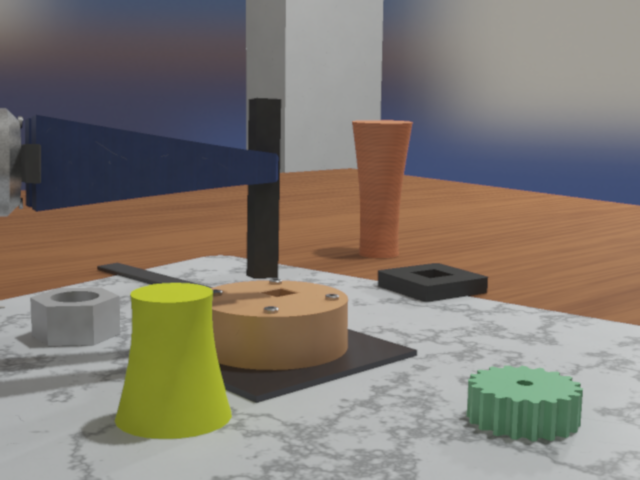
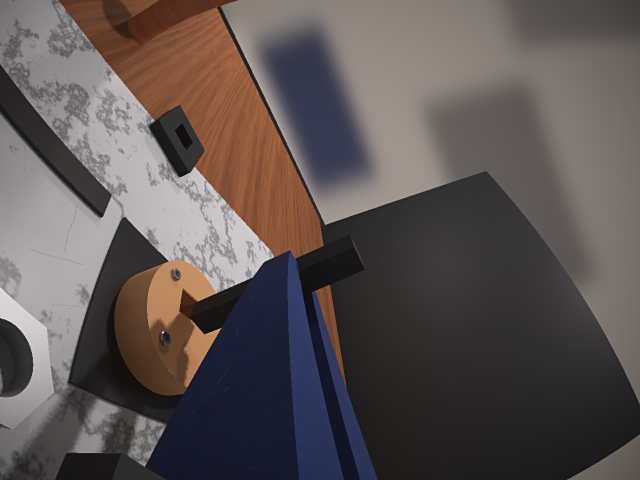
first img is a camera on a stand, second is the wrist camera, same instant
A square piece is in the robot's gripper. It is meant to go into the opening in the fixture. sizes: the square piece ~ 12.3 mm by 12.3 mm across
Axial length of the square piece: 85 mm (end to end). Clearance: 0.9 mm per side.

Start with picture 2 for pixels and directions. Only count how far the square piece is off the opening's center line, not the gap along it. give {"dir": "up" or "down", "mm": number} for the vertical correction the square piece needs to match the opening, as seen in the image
{"dir": "up", "mm": 7.5}

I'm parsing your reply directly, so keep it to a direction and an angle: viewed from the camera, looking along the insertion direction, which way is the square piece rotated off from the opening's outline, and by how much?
clockwise 20°

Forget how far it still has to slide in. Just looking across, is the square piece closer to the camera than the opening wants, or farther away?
closer

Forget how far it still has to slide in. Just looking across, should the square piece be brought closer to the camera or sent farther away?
farther away

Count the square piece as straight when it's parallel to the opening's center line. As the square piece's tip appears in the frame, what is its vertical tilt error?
Tip tilted down
